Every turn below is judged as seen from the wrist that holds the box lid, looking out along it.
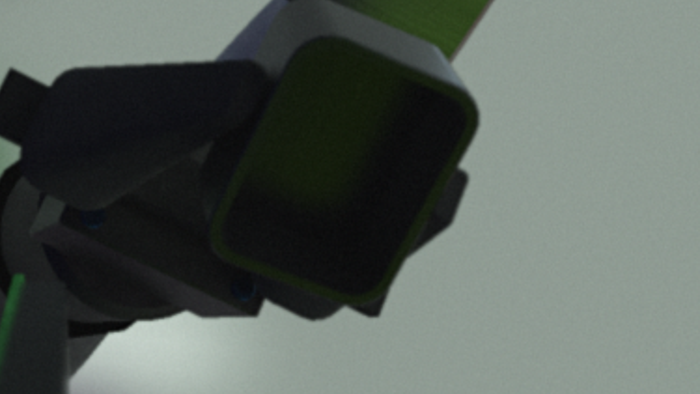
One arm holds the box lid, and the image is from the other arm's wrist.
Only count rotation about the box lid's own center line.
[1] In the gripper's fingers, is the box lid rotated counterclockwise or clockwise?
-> clockwise
